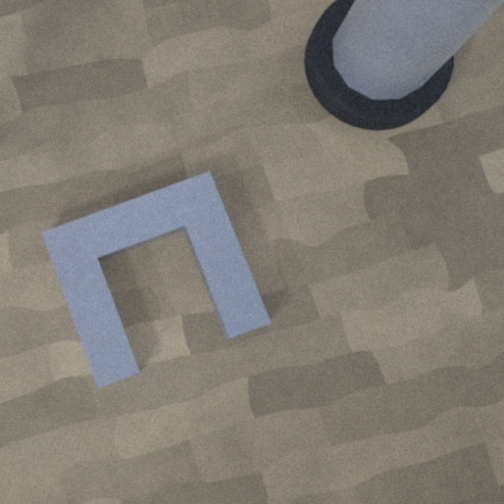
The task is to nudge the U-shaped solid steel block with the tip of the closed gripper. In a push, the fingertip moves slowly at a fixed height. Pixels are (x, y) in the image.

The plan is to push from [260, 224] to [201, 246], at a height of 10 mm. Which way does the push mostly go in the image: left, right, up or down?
left

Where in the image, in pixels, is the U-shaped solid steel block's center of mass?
[149, 266]

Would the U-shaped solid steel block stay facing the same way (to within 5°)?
Yes
